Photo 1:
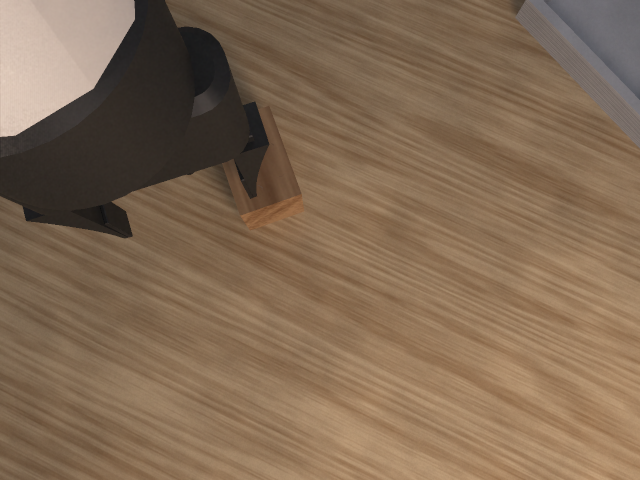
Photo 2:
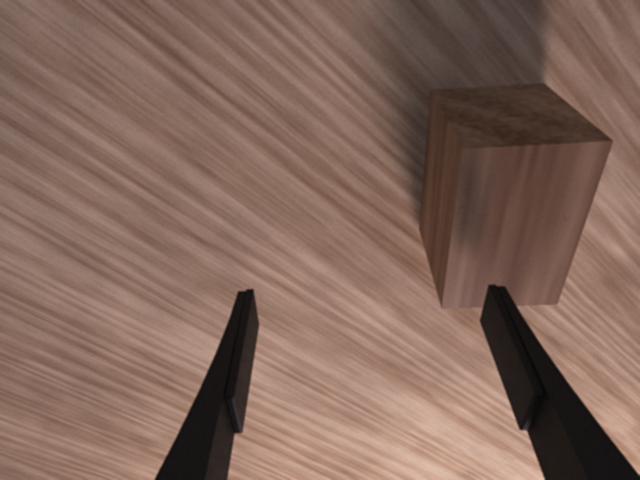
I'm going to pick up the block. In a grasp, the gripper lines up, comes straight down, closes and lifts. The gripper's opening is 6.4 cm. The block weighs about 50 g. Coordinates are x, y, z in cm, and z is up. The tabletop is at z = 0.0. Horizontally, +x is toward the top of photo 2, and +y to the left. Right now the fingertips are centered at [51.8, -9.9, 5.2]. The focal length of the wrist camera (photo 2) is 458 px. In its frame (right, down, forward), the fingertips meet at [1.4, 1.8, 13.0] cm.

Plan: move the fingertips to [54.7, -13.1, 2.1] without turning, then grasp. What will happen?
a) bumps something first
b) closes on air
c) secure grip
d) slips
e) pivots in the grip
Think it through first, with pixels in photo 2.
Open fingertips: [366, 166] and [581, 160]
Their height above the table: 2.1 cm
Way in: clear.
The fingers overlap it by 2.2 cm from their tips.
Width at the pads: 3.6 cm
Once gripped, the pads press on it head-on.
Weight: about 50 g
Center of mass: [493, 195], 1.1 cm horizontally from the middle of where it's gripped
The pads can hold that.
Answer: c
